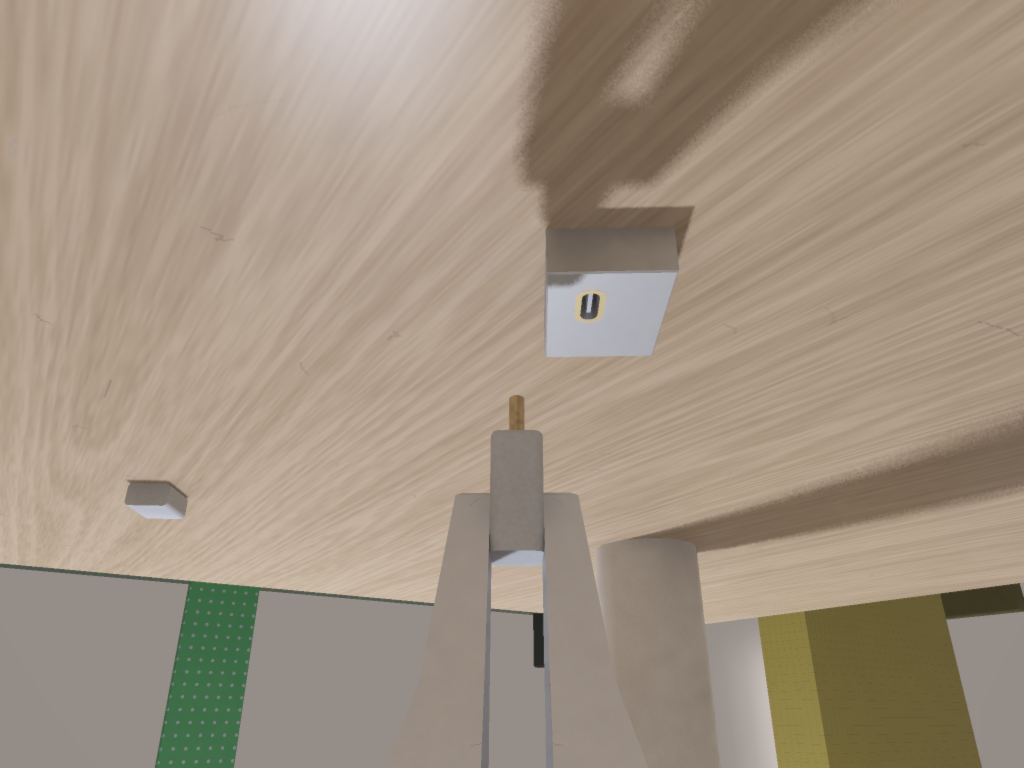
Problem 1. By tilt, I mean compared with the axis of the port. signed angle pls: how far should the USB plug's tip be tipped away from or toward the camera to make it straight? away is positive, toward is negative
+2°

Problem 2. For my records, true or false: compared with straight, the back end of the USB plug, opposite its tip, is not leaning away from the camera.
False

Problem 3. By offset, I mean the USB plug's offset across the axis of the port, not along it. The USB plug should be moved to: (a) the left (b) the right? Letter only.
b
